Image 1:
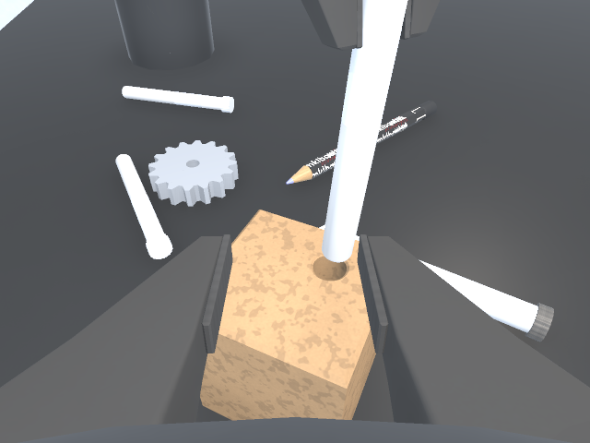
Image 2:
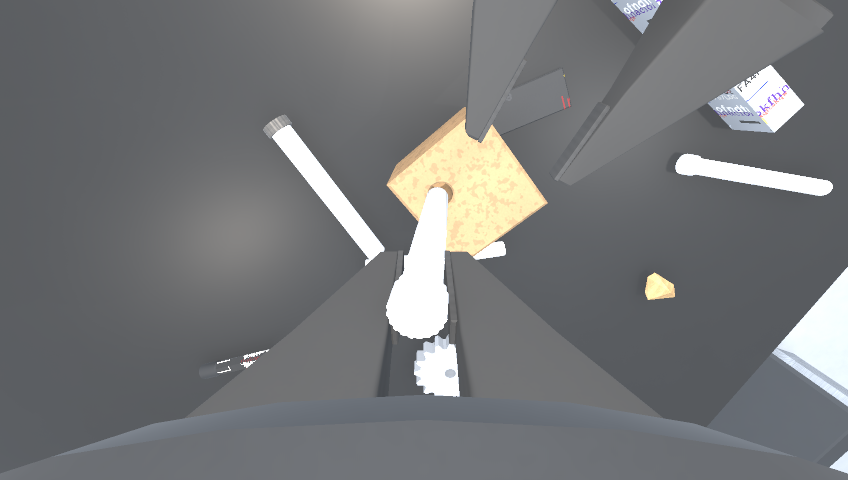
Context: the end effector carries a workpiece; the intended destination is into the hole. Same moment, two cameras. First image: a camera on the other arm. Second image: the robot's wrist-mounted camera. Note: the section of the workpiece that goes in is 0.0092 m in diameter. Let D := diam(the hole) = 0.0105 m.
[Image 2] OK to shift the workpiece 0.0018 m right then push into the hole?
Not yet. Tilt the workpiece's back end 5° right, pivoting on its tip. Then make that move, and guide it straight in.
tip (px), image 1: (336, 252)
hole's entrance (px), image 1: (329, 266)
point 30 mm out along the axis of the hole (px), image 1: (336, 189)
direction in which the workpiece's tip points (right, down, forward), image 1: [-0.07, 0.76, 0.65]
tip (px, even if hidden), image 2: (437, 197)
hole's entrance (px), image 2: (440, 194)
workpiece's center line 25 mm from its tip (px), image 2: (434, 214)
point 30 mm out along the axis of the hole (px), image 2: (444, 215)
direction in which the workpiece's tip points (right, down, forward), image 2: [0.08, -0.36, 0.93]
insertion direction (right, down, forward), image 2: [0.00, -0.36, 0.93]
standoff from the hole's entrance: 0.0054 m
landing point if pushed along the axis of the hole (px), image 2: (436, 194)
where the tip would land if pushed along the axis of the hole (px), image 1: (335, 264)

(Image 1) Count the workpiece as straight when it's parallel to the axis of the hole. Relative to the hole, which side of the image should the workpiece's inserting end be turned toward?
Right
